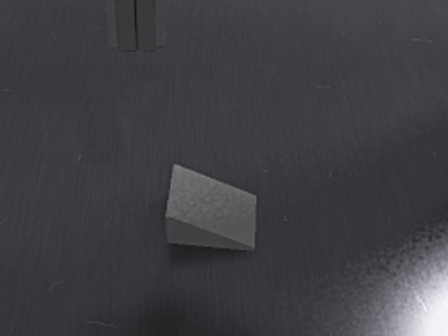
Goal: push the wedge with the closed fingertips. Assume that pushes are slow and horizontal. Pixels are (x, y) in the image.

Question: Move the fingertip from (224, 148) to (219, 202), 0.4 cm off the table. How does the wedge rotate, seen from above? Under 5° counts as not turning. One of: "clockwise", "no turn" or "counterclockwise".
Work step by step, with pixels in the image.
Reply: In the image, it goes mostly down.
The center of mass is at (202, 210).
The push's line passes right of the center of mass.
Pushing down, right of the center of mass, turns it clockwise.
Answer: clockwise
